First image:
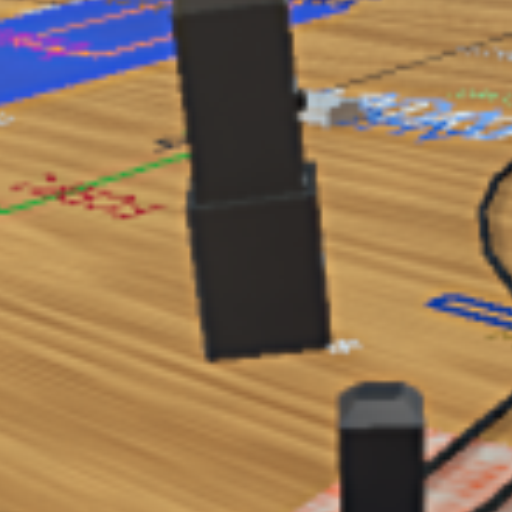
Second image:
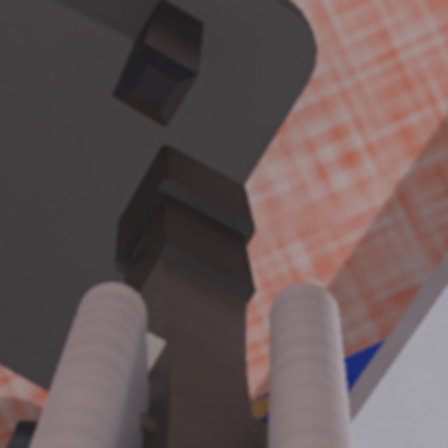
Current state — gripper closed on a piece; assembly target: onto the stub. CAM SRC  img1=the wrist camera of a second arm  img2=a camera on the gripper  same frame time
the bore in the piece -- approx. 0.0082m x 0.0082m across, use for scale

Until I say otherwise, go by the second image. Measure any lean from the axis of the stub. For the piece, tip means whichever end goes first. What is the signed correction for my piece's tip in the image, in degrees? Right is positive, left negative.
3°
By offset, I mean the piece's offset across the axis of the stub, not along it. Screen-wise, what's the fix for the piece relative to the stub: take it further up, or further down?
Take it further up on the screen.
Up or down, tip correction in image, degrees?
Down 2°
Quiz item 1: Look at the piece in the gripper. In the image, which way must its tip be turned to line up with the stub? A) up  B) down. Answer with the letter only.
B
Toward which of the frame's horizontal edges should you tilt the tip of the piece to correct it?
Toward the bottom edge
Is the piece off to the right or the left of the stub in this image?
The right
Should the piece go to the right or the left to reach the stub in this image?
The left
